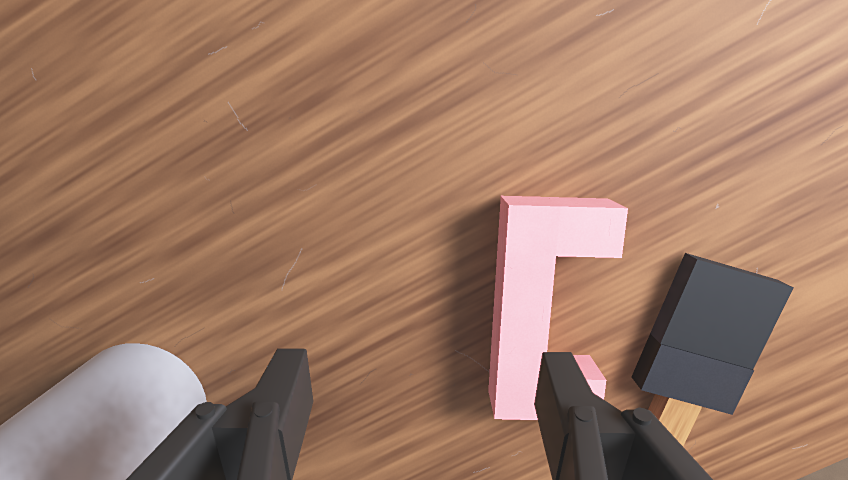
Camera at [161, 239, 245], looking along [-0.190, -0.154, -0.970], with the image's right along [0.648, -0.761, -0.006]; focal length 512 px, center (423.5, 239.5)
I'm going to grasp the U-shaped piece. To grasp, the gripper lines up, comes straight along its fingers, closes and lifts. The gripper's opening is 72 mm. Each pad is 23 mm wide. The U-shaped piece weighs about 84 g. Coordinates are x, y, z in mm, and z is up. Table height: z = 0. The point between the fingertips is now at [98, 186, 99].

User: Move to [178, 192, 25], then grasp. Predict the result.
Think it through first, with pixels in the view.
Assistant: Open fingertips: [452, 151] and [622, 153]
Their height above the table: 25 mm
Way in: clear.
Between the pads: nothing. They close 11 mm to the side of it.
Answer: The fingers miss it, and close on air.
